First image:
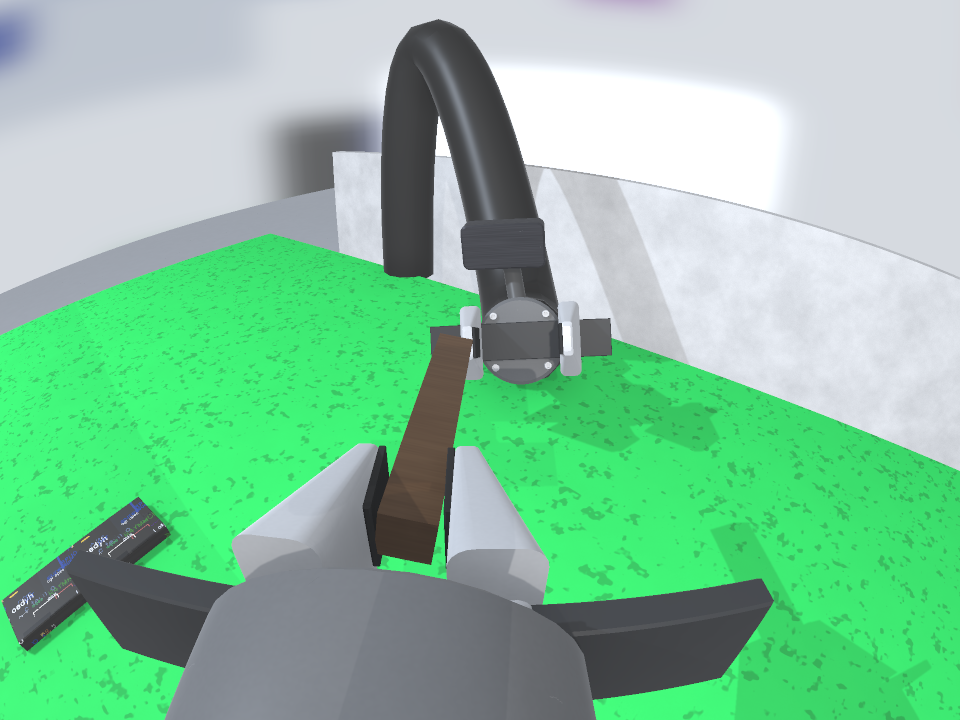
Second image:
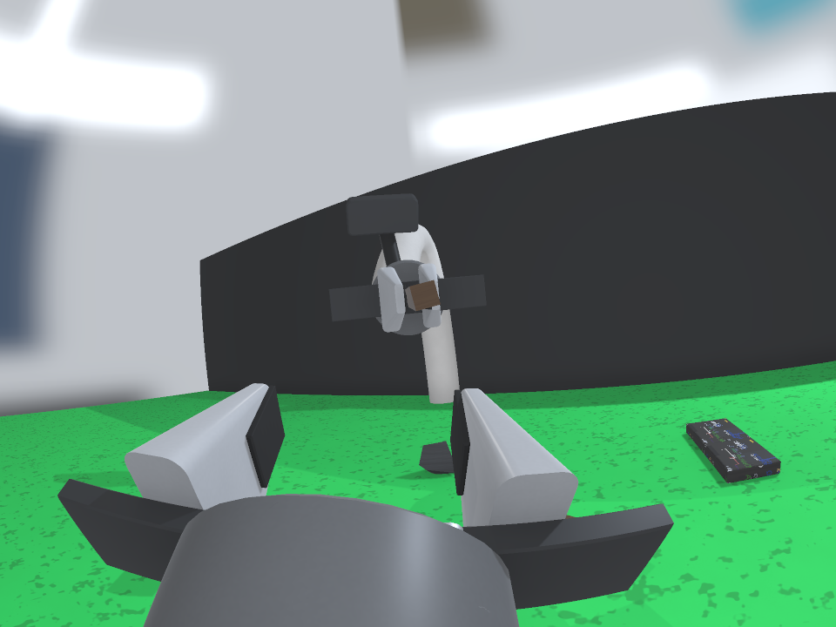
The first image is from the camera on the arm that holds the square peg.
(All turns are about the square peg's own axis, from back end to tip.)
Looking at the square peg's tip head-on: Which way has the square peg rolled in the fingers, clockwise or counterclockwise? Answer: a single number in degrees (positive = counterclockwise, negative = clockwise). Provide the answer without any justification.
10
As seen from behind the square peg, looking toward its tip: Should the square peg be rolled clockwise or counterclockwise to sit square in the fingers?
Counterclockwise
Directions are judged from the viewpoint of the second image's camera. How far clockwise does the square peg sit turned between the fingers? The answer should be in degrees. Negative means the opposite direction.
-10
